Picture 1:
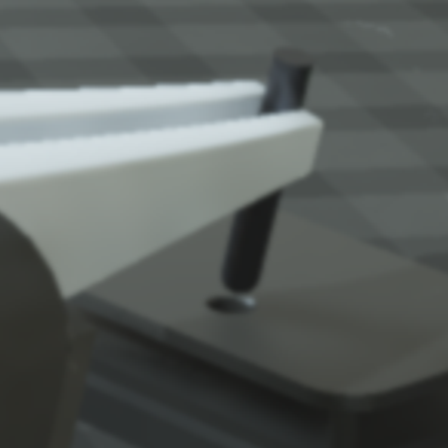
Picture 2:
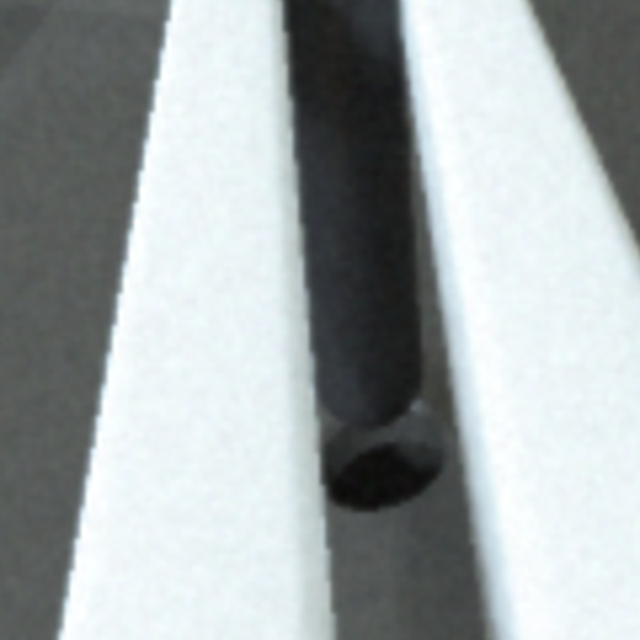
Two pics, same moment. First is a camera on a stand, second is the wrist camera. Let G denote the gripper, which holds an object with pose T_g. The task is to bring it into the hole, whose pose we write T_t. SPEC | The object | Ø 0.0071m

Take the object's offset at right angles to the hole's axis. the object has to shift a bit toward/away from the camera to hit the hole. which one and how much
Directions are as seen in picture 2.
toward, 1.3 mm

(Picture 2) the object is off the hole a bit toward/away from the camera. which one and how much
away, 1.3 mm

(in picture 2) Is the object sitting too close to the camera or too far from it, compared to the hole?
Too far

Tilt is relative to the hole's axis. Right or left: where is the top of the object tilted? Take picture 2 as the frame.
right

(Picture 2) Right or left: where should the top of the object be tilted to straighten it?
left

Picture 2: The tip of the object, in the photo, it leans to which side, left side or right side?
left
